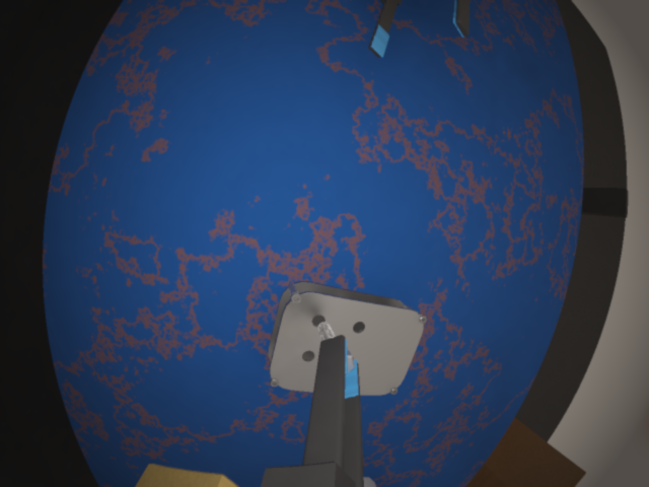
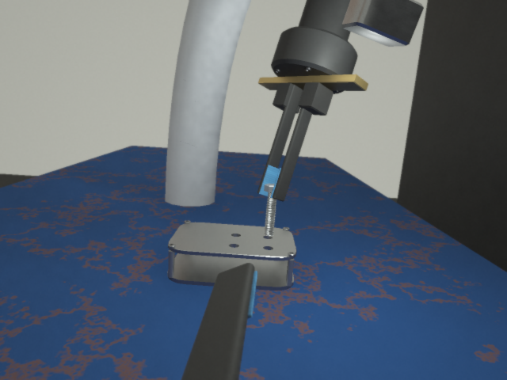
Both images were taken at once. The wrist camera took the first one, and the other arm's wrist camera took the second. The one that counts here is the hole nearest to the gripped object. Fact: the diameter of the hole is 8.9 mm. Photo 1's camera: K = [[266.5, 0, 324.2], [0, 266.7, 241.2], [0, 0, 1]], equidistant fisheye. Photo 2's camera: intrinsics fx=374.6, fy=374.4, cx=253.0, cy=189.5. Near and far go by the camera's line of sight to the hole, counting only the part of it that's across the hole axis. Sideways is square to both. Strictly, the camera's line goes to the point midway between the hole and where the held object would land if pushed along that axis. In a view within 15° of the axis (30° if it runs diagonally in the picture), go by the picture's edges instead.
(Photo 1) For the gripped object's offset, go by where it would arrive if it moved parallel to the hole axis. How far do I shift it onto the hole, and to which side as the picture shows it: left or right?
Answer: 1.0 mm to the left
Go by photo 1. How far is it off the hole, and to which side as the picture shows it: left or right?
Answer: 1.0 mm to the right
